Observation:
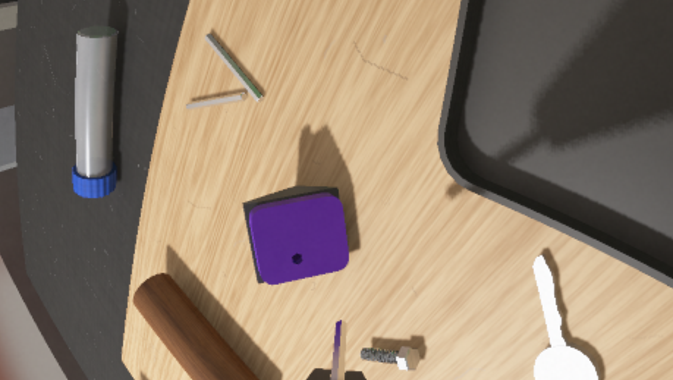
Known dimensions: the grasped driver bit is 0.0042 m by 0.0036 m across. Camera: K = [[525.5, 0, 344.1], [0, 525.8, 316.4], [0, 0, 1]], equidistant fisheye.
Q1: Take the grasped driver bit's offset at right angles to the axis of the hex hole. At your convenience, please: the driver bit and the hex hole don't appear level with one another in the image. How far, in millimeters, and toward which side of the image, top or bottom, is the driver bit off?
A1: Toward the bottom, 10.2 mm
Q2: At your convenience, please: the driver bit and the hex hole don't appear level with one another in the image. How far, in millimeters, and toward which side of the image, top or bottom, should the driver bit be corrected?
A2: Toward the top, 10.2 mm
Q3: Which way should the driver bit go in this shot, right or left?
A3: It should go left.
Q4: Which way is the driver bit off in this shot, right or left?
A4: It's off to the right.
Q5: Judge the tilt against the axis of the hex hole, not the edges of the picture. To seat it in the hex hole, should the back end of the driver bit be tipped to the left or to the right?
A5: right
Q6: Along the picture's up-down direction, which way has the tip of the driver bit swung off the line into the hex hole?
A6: Upward
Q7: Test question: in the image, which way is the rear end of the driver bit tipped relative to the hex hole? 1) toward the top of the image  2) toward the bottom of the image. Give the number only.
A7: 2
